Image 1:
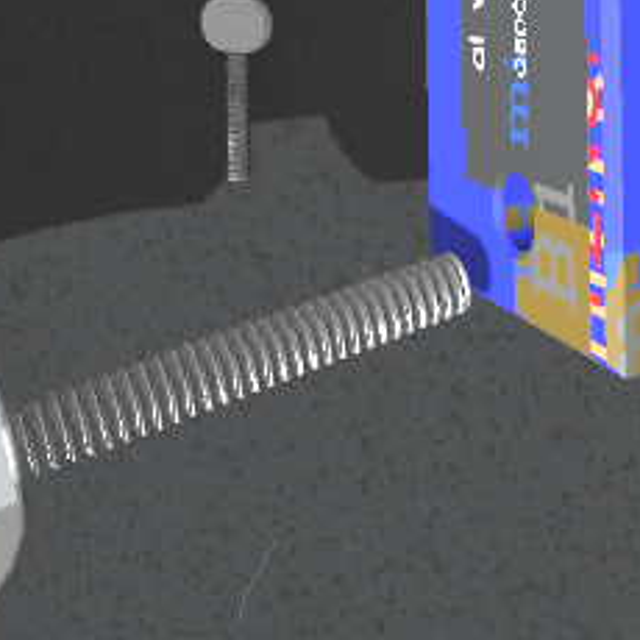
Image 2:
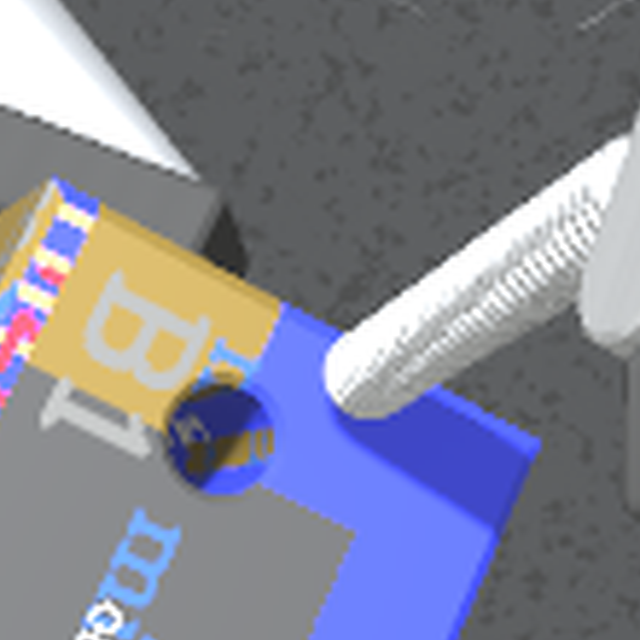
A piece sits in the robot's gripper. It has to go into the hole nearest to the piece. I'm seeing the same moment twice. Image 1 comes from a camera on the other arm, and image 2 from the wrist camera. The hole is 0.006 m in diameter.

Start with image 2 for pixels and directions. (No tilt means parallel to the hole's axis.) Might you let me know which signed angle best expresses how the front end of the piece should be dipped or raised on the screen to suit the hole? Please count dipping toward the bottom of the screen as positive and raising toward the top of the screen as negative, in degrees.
-9°
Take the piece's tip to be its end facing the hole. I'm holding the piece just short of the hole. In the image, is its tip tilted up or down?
Down
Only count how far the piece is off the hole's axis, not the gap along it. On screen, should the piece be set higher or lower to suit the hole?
lower
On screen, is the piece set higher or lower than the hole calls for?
higher
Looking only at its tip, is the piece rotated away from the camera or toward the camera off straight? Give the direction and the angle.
Toward the camera, 3°
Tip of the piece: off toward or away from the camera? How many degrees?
Toward, 3°
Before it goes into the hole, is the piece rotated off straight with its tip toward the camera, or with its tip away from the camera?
It's rotated with its tip toward the camera.
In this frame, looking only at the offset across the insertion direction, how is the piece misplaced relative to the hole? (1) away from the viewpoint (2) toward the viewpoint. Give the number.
1
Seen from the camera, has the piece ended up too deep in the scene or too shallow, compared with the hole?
Too deep
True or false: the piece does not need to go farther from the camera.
True
